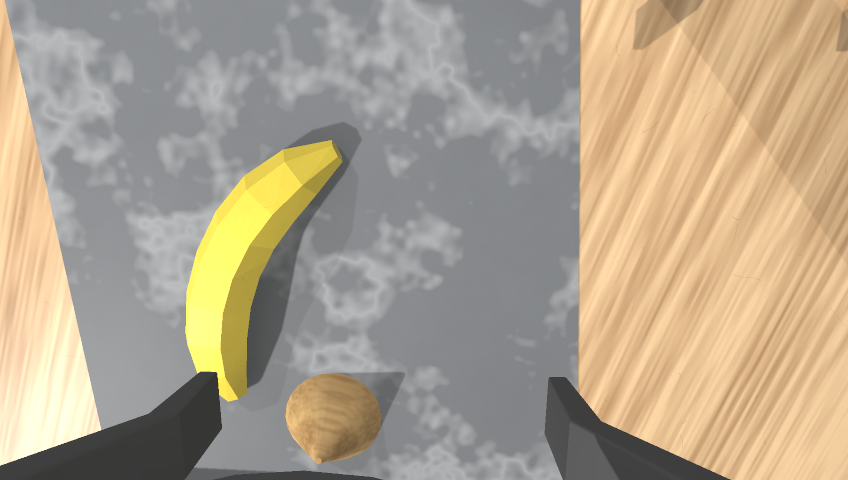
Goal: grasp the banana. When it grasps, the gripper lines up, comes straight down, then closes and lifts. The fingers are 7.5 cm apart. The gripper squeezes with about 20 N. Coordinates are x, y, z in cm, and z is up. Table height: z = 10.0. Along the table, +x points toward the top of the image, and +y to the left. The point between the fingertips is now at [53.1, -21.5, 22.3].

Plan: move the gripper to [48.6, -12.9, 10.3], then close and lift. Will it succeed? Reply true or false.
true

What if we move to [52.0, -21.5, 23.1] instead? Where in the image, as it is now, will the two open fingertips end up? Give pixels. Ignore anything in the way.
[208, 463] and [552, 469]

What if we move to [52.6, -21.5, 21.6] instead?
[234, 400] and [538, 405]

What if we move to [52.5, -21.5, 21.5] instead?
[236, 404] and [537, 409]
